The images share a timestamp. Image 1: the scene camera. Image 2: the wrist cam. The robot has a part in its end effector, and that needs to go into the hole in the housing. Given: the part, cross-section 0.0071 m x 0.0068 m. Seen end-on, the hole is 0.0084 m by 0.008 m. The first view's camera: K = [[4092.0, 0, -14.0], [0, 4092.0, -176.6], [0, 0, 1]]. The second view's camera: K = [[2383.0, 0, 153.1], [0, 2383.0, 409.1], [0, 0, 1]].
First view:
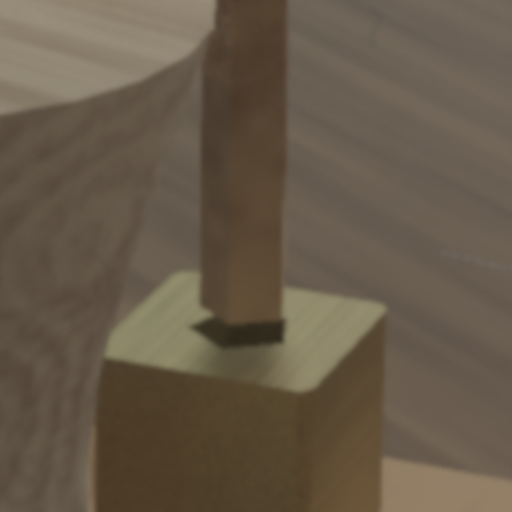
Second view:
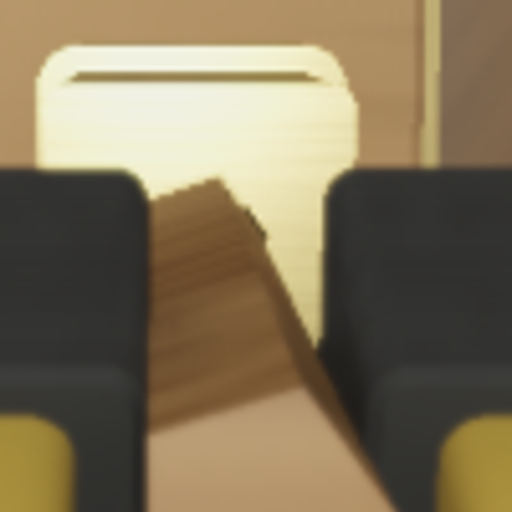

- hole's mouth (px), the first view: (241, 329)
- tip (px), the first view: (245, 307)
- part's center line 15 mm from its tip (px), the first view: (247, 133)
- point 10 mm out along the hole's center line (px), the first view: (243, 214)
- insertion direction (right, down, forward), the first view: [0.00, 0.96, 0.28]
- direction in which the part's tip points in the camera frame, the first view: [0.01, 0.96, 0.28]
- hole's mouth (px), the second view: (199, 236)
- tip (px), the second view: (200, 233)
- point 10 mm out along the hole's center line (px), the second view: (202, 252)
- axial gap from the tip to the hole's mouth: 1.9 mm
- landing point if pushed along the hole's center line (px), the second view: (199, 231)
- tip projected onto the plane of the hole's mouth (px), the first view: (245, 329)
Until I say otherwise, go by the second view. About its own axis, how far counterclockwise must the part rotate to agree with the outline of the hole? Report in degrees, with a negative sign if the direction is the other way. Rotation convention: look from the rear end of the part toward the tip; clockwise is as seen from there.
0
